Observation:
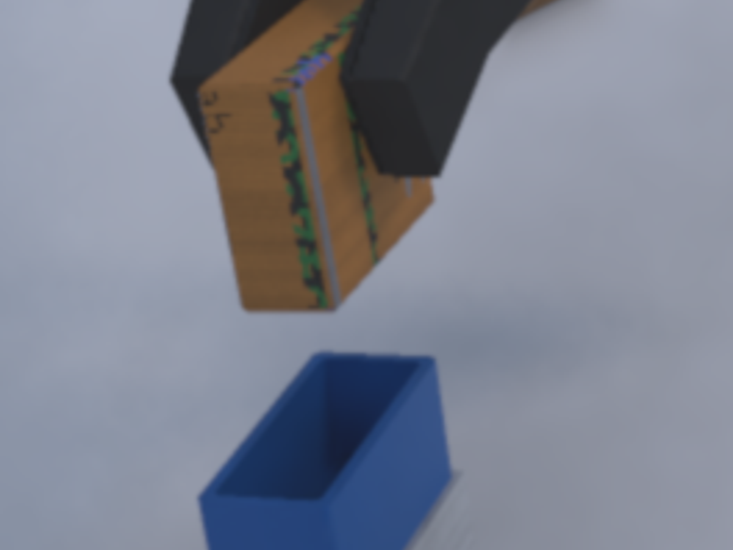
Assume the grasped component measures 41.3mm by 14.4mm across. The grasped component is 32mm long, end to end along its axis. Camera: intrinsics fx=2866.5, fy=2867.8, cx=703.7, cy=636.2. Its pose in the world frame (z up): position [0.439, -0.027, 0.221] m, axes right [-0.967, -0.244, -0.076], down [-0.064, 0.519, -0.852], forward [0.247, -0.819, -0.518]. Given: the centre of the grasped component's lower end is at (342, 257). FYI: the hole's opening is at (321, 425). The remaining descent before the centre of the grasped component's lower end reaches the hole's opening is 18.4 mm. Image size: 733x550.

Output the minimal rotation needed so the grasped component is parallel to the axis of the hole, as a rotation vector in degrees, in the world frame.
[-2, -2, 0]
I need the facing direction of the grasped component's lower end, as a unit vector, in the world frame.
[-0.04, 0.04, -1.00]
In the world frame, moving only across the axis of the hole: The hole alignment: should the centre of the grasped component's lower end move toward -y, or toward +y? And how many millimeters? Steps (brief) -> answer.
Move to the right ≈ -6.6 mm, along [-0.91, -0.41, 0.00]
Move further from the camera ≈ -15.2 mm, along [0.41, -0.91, 0.00]
y: -6.6 × -0.41 + -15.2 × -0.91 = 16.5 mm
Answer: +y, 16.5 mm
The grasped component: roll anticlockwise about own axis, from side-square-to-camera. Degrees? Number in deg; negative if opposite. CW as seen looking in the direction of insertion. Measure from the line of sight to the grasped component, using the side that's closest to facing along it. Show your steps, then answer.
Across its lower end, its midline runs from (300, 257) to (384, 256)
Square to the camera, that would run from (297, 264) to (387, 249)
So it's rolled about 24° clockwise
Answer: -24
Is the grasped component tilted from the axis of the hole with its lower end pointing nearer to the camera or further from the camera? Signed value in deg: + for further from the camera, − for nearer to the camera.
-3
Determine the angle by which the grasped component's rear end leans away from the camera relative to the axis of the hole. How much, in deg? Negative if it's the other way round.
3
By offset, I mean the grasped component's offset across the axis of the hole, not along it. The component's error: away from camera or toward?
Away from the camera.
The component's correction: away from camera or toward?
Toward the camera.
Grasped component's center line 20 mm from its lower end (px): (318, 122)
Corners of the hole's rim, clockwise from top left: (322, 357), (422, 361), (319, 501), (212, 495)
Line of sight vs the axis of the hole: 64°
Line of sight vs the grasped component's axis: 70°
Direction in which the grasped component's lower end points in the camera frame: [0.11, 0.87, 0.48]
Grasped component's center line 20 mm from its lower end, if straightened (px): (322, 124)
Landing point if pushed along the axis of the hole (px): (360, 373)
